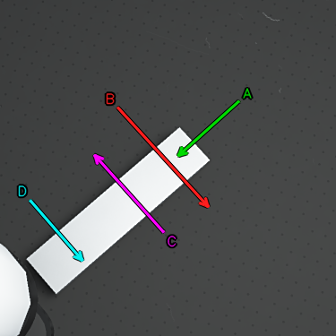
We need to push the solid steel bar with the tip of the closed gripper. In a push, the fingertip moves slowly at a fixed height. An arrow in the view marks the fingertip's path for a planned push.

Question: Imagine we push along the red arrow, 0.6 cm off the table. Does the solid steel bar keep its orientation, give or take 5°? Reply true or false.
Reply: false
